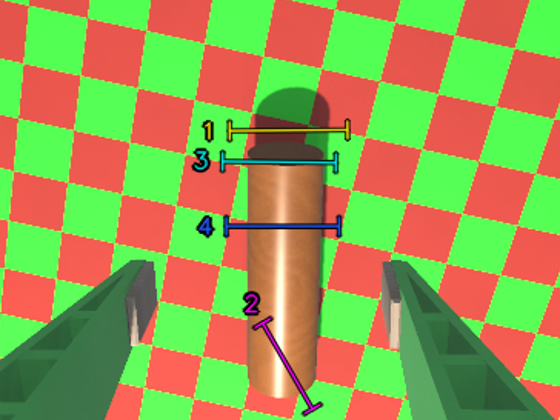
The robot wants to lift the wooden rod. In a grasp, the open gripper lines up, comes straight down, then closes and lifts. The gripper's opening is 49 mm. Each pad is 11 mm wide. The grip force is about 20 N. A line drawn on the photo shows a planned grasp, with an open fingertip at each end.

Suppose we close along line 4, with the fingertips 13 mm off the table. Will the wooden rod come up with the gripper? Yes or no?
Yes
